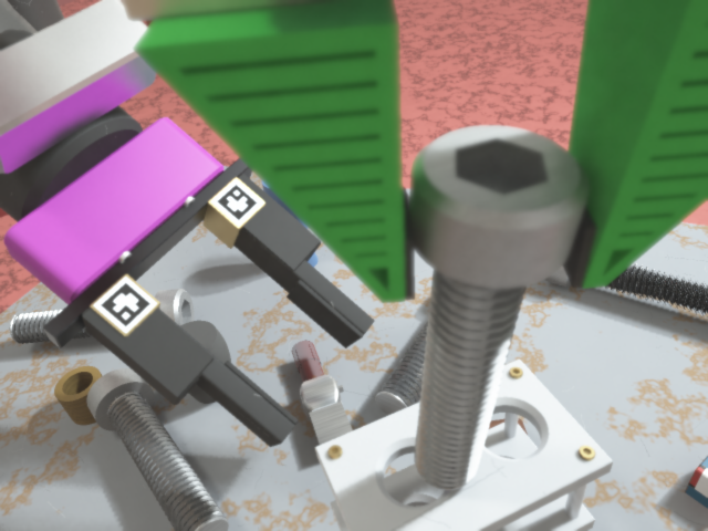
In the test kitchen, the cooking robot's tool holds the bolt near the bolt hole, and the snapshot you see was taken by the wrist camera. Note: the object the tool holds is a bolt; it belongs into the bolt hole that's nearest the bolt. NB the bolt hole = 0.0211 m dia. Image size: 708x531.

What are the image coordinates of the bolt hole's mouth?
(414, 471)
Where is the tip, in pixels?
(445, 460)
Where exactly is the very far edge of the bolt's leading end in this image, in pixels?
(443, 434)
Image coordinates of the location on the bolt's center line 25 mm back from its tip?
(452, 418)
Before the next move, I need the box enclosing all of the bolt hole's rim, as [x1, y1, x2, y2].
[381, 442, 448, 502]
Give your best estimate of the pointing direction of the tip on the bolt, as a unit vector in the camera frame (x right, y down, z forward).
[0.02, 0.72, 0.69]
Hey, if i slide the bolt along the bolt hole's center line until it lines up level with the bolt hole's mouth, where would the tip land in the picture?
(445, 468)
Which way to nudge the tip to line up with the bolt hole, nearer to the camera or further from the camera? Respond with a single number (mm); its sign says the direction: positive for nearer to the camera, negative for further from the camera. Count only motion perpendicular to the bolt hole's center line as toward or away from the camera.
1.0
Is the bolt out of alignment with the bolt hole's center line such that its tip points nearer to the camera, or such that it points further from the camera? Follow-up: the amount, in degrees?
further, 5 degrees
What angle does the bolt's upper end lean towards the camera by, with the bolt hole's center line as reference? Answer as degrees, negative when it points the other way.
5
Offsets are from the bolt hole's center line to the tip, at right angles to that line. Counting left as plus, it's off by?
-9.7 mm
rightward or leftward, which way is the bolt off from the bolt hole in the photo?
rightward
